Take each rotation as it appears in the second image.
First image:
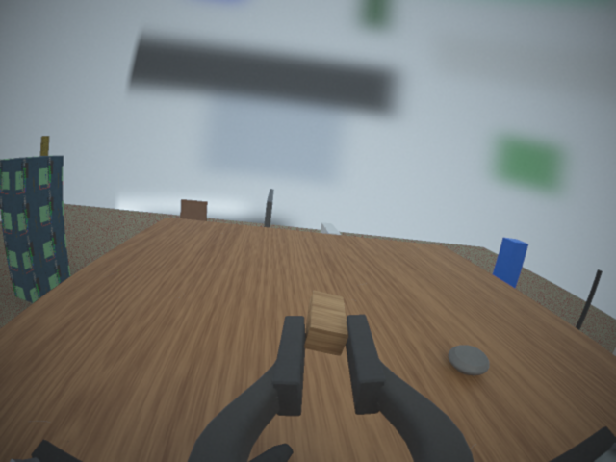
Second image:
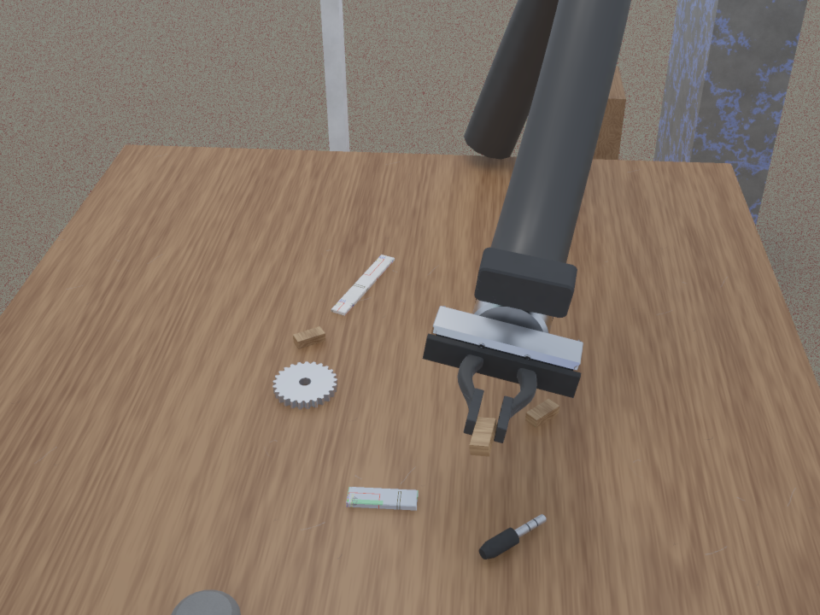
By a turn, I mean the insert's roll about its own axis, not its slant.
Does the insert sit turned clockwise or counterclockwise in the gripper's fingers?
counterclockwise
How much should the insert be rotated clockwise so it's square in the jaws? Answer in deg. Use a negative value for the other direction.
15.4
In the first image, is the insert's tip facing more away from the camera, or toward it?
away
